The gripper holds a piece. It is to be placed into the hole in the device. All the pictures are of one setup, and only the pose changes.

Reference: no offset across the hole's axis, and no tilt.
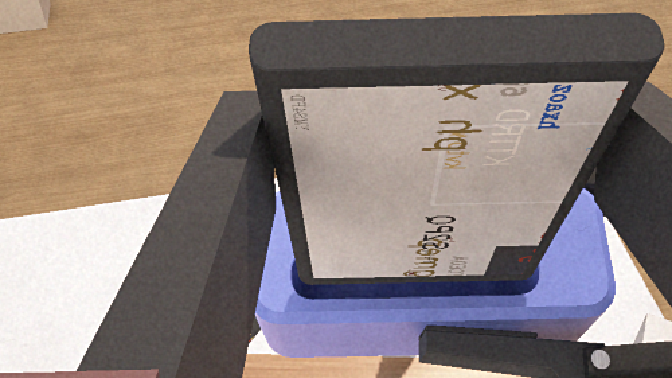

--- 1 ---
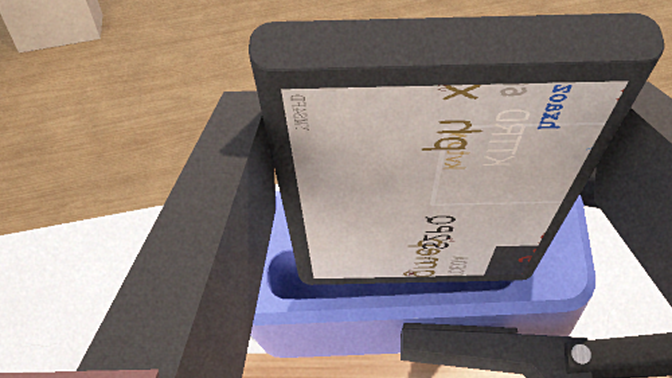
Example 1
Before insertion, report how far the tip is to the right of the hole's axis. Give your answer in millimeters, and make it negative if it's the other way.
+6.3
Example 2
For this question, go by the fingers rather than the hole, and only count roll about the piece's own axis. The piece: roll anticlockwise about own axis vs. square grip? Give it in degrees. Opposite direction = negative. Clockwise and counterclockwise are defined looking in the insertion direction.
0
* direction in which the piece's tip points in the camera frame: [0.02, 0.49, 0.87]

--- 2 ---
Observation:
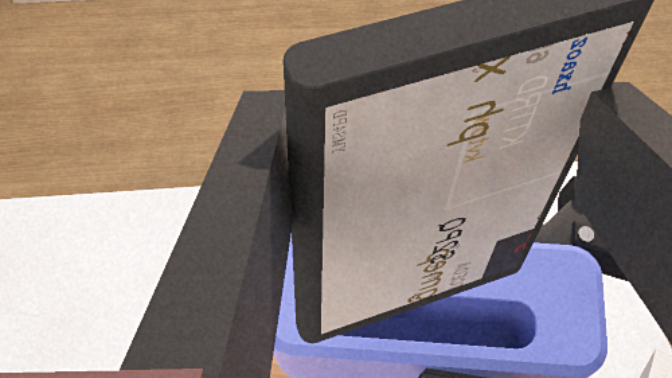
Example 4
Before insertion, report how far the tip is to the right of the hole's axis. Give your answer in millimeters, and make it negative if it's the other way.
-3.1
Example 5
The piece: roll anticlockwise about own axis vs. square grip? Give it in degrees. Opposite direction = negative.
+19
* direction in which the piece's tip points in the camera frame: [-0.03, 0.58, 0.81]

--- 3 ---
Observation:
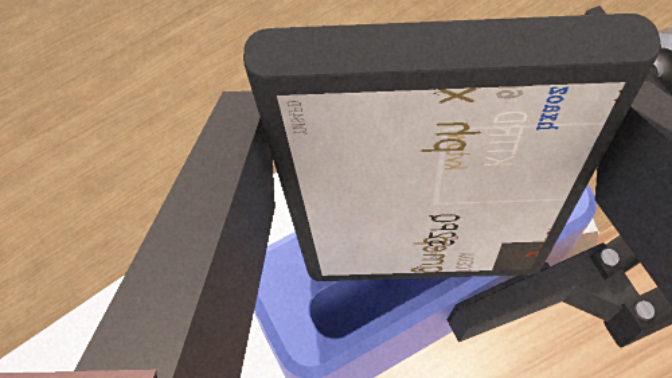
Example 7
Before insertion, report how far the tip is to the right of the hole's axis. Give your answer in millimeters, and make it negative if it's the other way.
+0.2
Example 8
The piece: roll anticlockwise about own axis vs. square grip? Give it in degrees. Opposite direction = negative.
0
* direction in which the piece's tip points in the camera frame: [0.05, 0.48, 0.88]

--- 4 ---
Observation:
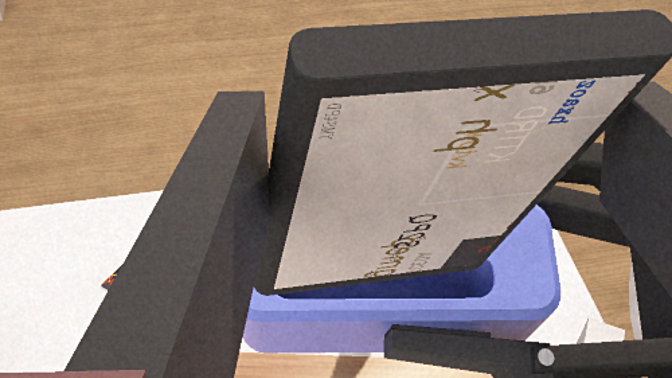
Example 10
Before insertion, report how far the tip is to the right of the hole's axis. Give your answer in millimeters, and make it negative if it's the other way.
-3.7
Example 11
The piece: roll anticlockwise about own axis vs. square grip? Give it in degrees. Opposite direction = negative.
+9
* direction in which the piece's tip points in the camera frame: [-0.15, 0.49, 0.86]

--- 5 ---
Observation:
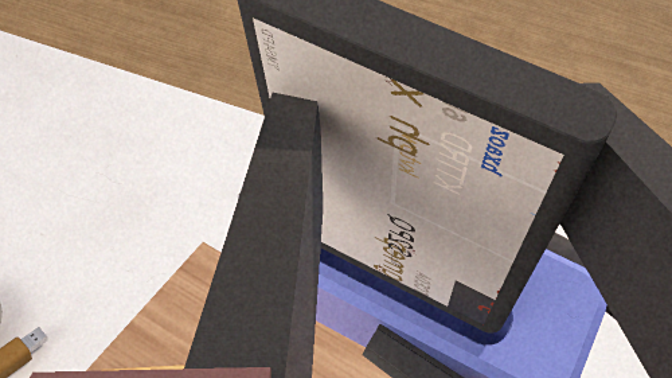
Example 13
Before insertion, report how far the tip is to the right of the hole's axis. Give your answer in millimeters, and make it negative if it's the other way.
+0.4
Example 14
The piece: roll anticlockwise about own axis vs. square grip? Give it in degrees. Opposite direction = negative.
-29
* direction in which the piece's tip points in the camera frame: [0.02, 0.50, 0.87]
